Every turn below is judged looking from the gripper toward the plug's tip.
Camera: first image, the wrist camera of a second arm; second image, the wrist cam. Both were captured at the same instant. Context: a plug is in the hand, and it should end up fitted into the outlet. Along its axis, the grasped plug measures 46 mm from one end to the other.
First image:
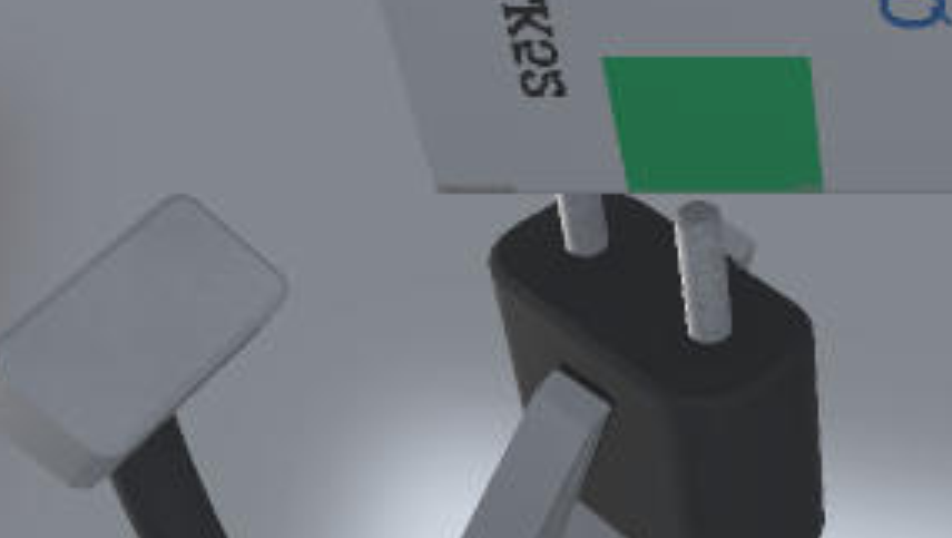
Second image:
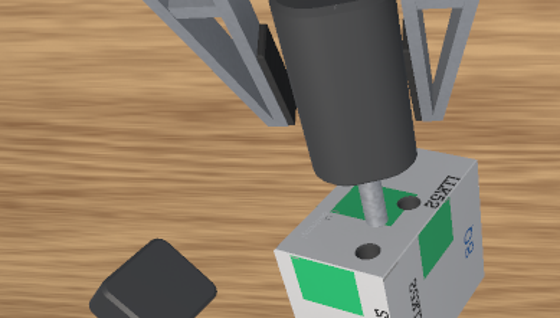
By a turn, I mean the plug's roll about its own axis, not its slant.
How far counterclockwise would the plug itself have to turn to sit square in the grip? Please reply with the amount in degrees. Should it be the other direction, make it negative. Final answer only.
-16.2
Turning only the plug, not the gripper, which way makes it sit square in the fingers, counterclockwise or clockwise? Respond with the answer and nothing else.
Clockwise
